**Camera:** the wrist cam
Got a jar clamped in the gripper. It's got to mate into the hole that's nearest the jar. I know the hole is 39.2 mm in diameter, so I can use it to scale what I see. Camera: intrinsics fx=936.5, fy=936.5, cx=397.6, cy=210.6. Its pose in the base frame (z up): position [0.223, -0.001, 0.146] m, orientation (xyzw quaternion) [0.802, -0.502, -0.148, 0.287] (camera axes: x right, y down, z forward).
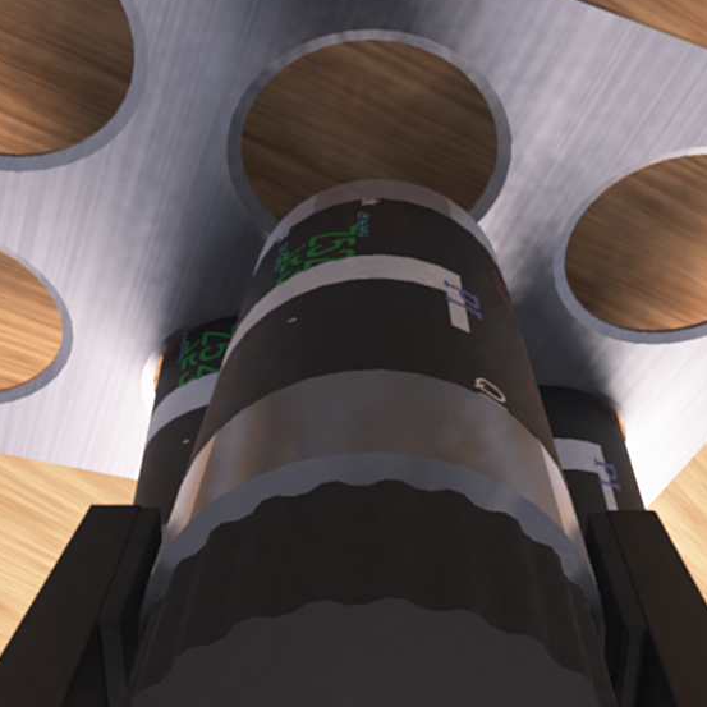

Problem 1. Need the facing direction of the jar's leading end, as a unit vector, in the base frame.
[-0.27, -0.18, -0.95]

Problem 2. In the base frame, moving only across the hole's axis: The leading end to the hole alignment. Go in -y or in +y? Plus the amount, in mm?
+y, 7.9 mm

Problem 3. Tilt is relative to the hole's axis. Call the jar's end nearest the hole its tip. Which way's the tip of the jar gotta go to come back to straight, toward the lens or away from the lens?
Toward

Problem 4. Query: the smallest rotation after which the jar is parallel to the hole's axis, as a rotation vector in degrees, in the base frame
[10, -16, 0]

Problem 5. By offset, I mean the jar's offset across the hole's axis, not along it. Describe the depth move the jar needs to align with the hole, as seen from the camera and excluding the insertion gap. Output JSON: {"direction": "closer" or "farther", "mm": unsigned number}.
{"direction": "closer", "mm": 16.2}

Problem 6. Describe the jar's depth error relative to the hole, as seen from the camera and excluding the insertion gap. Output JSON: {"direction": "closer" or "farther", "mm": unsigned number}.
{"direction": "farther", "mm": 16.2}

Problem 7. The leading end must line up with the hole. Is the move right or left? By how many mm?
left, 0.2 mm

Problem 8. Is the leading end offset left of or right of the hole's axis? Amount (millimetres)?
right, 0.2 mm

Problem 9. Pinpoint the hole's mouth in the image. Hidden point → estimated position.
(370, 158)

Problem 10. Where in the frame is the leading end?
(378, 293)

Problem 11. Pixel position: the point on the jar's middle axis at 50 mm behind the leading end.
(375, 496)

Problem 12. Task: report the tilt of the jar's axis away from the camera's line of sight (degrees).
24°

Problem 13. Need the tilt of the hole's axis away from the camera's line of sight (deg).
34°

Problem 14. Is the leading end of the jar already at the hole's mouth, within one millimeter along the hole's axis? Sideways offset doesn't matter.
no

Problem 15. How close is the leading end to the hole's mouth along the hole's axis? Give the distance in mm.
12.6 mm

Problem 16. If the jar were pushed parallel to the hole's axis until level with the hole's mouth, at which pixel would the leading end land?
(376, 241)

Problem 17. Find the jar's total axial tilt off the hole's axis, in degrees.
19°
